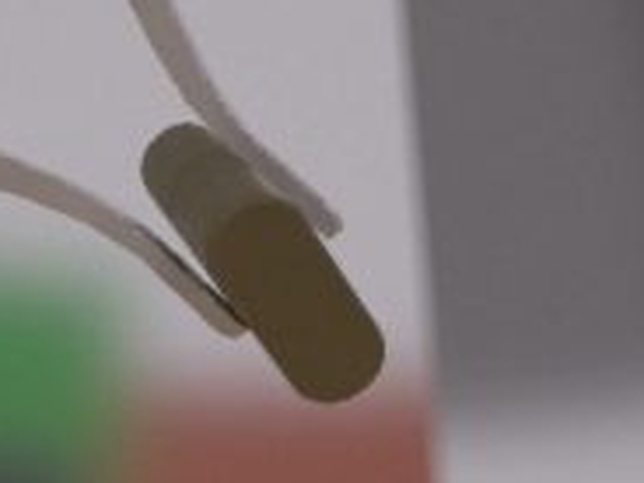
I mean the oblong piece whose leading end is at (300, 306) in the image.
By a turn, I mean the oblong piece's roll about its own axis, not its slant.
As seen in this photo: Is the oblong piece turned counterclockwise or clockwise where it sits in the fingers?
Clockwise

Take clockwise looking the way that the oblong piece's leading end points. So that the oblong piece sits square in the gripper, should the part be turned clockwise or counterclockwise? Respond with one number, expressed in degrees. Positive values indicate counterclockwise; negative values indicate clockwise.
-17

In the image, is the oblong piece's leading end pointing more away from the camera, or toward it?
Toward

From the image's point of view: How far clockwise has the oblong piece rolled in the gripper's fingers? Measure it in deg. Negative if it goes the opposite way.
+17
